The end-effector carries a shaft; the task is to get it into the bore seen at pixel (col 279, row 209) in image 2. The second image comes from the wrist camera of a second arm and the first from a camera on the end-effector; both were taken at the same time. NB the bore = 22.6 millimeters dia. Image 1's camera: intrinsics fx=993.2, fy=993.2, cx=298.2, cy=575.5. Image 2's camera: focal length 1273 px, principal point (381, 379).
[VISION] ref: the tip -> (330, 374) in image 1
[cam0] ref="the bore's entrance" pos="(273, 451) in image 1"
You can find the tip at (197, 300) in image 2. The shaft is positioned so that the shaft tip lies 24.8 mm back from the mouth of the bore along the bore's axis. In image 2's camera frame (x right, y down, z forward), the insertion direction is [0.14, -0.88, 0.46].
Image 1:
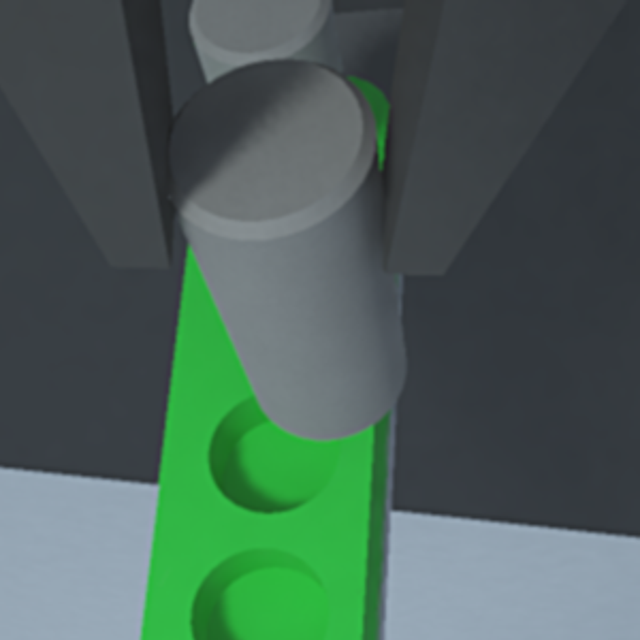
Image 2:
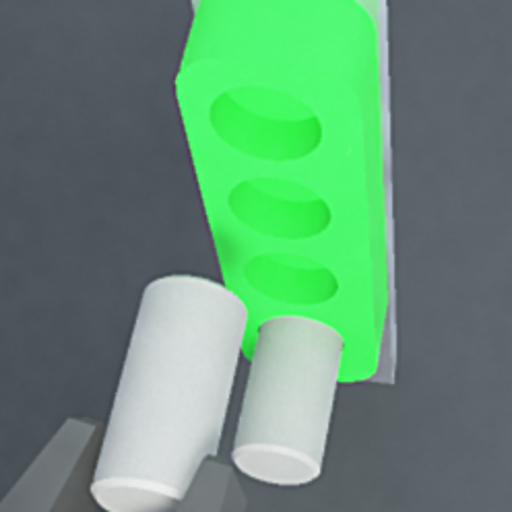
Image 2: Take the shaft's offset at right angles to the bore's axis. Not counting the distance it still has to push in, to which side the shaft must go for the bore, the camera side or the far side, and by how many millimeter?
To the camera side, 3.6 mm.
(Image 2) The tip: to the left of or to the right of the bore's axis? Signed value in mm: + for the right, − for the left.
-12.5
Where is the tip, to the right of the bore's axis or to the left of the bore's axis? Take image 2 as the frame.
left
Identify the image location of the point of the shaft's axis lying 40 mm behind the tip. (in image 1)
(276, 183)
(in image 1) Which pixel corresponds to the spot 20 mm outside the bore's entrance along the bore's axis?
(247, 394)
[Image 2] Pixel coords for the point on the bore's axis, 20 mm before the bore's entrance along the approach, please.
(262, 287)
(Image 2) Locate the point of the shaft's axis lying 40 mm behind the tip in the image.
(153, 475)
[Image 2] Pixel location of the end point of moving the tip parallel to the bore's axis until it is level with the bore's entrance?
(220, 204)
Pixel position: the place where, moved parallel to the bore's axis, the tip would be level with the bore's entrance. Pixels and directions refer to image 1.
(350, 448)
